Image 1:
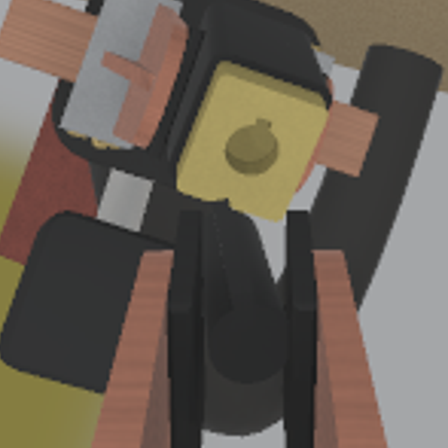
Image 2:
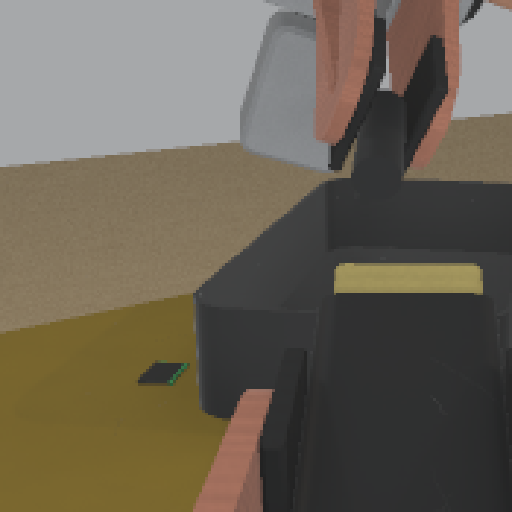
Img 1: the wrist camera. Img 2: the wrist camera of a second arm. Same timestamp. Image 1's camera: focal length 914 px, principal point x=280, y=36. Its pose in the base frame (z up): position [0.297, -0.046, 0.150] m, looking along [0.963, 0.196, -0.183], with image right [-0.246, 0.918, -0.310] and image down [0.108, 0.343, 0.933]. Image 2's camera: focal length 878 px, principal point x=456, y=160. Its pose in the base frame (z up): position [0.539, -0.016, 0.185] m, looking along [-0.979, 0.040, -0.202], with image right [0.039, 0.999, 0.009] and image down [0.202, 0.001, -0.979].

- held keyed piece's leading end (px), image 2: x=376, y=178
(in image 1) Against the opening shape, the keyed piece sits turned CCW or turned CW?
CCW
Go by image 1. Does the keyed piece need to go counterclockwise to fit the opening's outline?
No
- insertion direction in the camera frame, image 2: [0.03, 0.60, -0.80]
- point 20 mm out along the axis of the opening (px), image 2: x=410, y=219
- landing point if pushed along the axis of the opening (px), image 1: x=219, y=140
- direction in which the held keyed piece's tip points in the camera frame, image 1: [-0.15, -0.17, 0.97]
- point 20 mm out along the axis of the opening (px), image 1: x=261, y=214
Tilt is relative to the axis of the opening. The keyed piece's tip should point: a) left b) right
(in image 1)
b
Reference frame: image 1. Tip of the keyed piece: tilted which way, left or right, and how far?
4° to the left
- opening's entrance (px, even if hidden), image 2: x=408, y=322
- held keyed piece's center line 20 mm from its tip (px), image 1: x=244, y=320
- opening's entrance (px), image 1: x=252, y=150
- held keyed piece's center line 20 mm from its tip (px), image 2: x=382, y=121
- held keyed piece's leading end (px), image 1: x=226, y=240
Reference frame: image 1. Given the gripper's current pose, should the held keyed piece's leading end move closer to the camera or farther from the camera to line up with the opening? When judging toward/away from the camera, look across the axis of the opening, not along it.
farther
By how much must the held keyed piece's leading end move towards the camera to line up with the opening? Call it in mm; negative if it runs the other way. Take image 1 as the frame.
-2.3
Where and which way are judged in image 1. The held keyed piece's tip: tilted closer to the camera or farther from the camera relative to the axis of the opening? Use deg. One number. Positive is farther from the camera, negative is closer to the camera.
7
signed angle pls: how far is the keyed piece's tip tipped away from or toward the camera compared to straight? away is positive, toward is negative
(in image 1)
+7°
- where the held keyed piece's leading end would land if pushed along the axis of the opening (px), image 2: x=367, y=321
